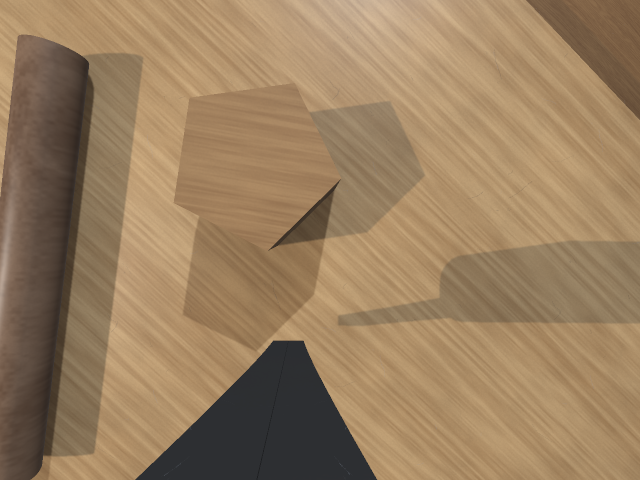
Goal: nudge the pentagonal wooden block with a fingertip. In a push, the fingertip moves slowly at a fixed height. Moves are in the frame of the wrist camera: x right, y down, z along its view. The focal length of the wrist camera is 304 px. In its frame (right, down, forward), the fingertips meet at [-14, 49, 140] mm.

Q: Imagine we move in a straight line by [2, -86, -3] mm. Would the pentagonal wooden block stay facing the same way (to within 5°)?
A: No.

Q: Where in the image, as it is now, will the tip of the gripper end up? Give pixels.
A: [293, 156]

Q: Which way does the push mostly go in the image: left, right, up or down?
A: up

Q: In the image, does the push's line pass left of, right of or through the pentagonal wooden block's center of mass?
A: Right of it
